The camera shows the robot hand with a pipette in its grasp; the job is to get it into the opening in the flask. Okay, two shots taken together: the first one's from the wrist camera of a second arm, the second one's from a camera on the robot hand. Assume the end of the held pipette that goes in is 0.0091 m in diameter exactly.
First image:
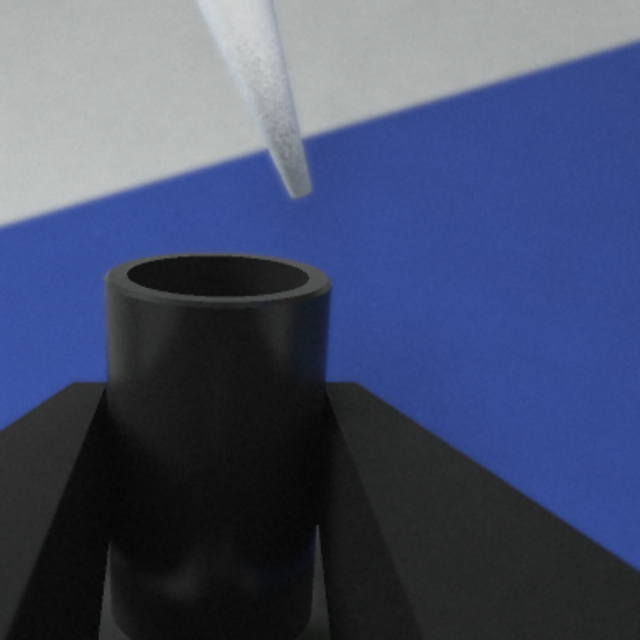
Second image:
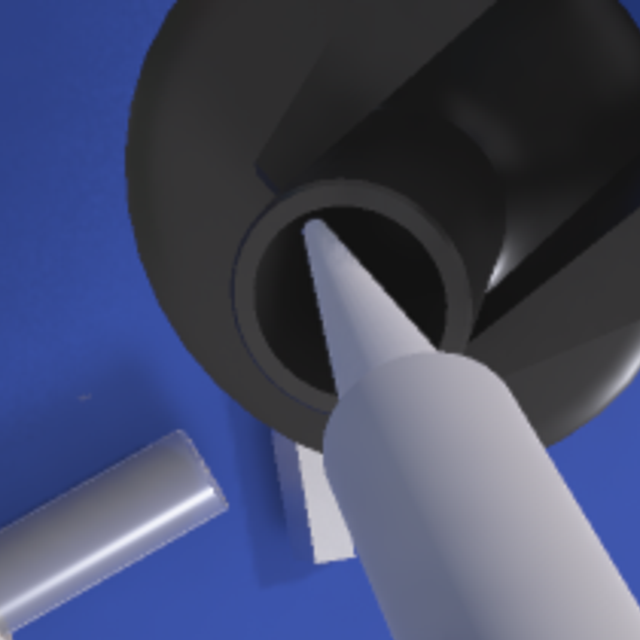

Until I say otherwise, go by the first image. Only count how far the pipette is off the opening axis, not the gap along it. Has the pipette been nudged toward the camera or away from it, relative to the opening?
Toward it

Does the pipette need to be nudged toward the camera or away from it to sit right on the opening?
Away from it
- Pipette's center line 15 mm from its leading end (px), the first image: (238, 9)

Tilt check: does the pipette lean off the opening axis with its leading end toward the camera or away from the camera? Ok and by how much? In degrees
Away, 11 degrees

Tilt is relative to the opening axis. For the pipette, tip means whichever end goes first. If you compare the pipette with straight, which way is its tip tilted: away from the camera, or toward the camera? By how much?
Away from the camera, 11 degrees
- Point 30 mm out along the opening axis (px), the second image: (279, 422)
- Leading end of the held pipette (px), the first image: (301, 193)

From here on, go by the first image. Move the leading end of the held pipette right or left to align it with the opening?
Left

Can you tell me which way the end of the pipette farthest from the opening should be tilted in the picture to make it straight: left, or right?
Right

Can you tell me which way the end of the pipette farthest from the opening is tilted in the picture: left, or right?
Left
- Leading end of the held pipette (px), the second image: (315, 230)
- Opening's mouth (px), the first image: (218, 274)
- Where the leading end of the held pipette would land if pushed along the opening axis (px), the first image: (296, 287)
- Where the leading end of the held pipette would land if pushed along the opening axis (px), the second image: (332, 208)
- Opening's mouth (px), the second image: (350, 304)

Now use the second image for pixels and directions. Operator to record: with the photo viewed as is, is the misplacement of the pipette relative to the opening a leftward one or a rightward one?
Leftward

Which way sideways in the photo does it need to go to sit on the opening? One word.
right

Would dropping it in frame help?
Yes

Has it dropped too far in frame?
No
